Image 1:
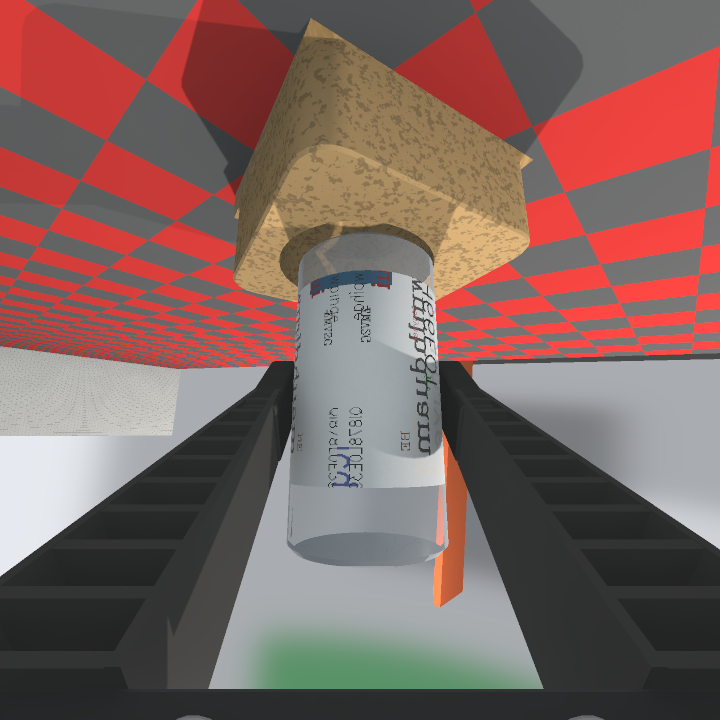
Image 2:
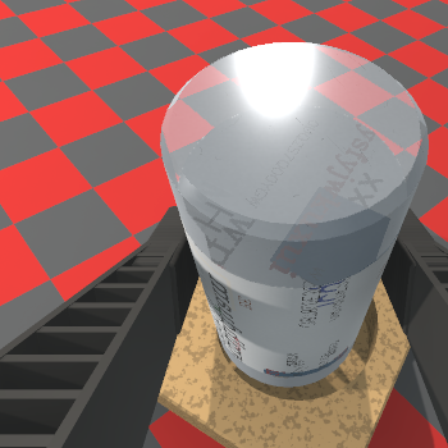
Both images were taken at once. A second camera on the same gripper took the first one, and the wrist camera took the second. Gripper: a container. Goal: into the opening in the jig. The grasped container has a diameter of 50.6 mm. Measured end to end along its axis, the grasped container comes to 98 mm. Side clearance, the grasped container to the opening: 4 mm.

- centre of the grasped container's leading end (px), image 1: (365, 268)
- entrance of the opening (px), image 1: (356, 269)
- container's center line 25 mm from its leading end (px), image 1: (366, 330)
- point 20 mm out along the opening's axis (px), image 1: (356, 317)
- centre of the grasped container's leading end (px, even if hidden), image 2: (287, 316)
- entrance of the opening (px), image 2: (296, 315)
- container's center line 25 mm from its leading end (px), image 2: (288, 286)
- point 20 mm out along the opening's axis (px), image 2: (298, 292)
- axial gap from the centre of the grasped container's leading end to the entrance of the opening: 0 mm
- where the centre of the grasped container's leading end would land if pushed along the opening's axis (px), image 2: (287, 316)
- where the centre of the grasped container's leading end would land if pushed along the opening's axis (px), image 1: (365, 268)
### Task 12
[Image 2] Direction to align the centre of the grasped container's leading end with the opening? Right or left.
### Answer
right
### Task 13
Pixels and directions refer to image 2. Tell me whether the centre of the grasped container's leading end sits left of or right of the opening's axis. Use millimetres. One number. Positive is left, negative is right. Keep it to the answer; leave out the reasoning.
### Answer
3
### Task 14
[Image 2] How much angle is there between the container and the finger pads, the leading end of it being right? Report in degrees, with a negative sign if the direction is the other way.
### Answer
0
